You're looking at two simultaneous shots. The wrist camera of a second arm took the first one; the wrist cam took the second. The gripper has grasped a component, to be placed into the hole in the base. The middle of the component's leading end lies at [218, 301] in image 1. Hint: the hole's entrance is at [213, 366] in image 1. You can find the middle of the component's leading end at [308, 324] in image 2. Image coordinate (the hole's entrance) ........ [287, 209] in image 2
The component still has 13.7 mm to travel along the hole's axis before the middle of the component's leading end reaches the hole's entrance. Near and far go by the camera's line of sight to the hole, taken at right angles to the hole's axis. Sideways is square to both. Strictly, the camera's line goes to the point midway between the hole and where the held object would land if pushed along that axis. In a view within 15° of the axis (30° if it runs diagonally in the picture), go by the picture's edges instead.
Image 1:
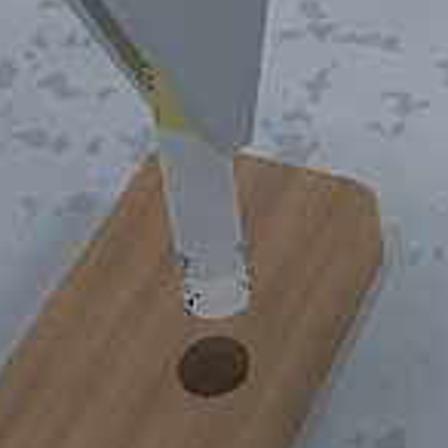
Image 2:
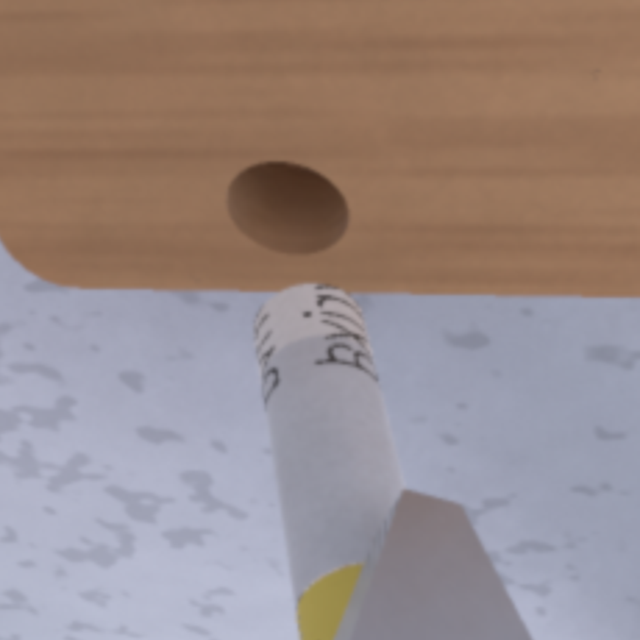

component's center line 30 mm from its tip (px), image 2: [358, 574]
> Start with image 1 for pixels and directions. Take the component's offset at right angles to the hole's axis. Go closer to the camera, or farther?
Closer.
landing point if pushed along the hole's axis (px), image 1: [234, 349]
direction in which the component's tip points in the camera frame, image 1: [0.03, 0.83, 0.56]
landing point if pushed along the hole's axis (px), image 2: [330, 224]
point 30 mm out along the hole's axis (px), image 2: [225, 448]
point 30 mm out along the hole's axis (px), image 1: [171, 254]
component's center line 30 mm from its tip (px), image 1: [191, 132]
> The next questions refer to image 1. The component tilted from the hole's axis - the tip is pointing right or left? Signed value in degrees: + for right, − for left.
-9
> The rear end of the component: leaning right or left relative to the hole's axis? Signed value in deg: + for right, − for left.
9
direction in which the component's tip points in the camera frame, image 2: [-0.17, -0.70, 0.69]
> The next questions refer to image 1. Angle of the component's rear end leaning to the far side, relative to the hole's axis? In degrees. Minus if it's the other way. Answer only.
17
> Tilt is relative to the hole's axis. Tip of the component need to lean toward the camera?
No
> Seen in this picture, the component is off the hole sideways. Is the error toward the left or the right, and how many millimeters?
Toward the right, 4 mm
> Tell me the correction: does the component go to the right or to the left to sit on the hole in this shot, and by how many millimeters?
To the left, 4 millimeters
